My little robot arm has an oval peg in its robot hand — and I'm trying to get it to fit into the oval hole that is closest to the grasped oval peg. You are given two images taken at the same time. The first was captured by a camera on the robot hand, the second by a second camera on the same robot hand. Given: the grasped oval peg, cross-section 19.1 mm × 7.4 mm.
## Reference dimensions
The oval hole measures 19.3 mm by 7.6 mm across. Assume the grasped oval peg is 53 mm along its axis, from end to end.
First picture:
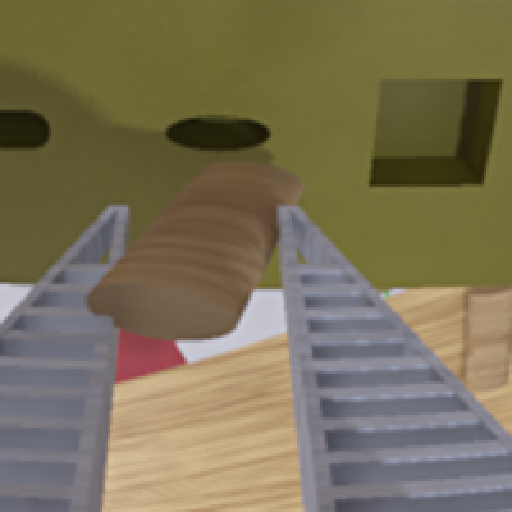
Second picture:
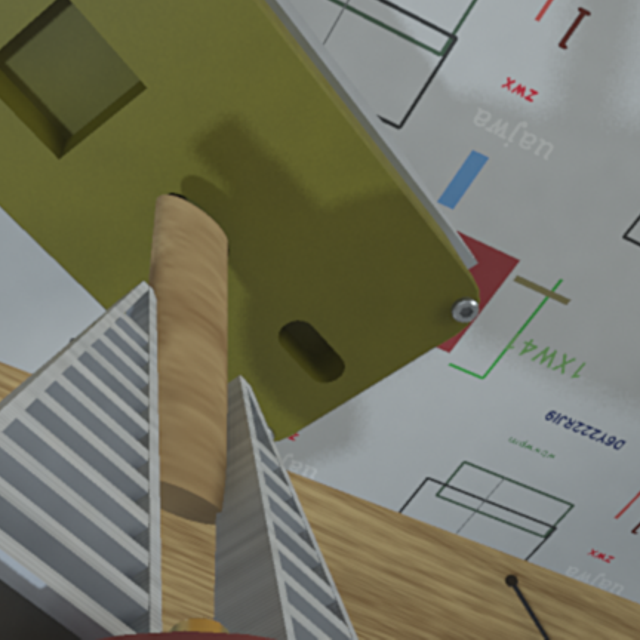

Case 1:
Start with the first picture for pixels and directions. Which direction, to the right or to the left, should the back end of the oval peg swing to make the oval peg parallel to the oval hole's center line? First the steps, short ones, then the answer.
Tip at (249, 181)
50 mm back along its center line: (168, 300)
If it were straight, that would be at (265, 391)
The difference has a component of 91.7 px to the left
At about 7.99 px/mm, that's 91.7 / 7.99 = 11.5 mm
Its back end leans asin(11.5 / 50) = 13° that way, so its tip points to the right
=> Right
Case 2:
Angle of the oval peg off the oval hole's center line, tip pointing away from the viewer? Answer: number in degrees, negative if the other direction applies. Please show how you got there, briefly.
Tip at (249, 181)
50 mm back along its center line: (168, 300)
If it were straight, that would be at (265, 391)
The difference has a component of 77.4 px toward the viewer
At about 5.68 px/mm, that's 77.4 / 5.68 = 13.6 mm
Its back end leans asin(13.6 / 50) = 16° that way, so its tip points away from the viewer
=> 16
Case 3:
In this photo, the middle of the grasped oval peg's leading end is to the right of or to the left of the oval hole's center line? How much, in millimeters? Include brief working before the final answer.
Tip at (249, 181), oval hole at (218, 133)
Gap along the axis ≈ 10.7 mm
Pushed straight in, it lands at (247, 149)
Its miss has a component of 28.1 px to the right
Scale that way ≈ 5.47 px/mm
Offset = 28.1 / 5.47 = 5.1 mm
=> 5.1 mm right
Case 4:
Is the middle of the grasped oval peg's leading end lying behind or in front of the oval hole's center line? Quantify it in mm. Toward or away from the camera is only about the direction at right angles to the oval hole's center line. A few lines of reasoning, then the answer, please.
The first picture: tip at (249, 181), oval hole at (218, 133)
The second picture: tip at (192, 223), oval hole at (196, 227)
Let g be the gap along the axis, d the offset away from the first picture's camera, and s the offset to the right in the first picture
s ≈ 5.1 mm
In the first picture it looks 8.5 mm out along the axis: 0.5 g + 0.86 d - 0.03 s = 8.5
In the second picture it looks -0.7 mm out along the axis: 0.46 g - 0.6 d - 0.65 s = -0.7
Solving: g = 10.7 mm, d = 3.8 mm
=> 3.8 mm behind
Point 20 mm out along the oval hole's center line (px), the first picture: (219, 195)
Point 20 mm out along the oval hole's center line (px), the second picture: (197, 277)
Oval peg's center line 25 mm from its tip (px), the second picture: (187, 334)
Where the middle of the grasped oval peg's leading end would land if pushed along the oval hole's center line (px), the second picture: (192, 199)
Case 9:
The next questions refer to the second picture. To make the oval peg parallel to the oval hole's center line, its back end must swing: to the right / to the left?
Right
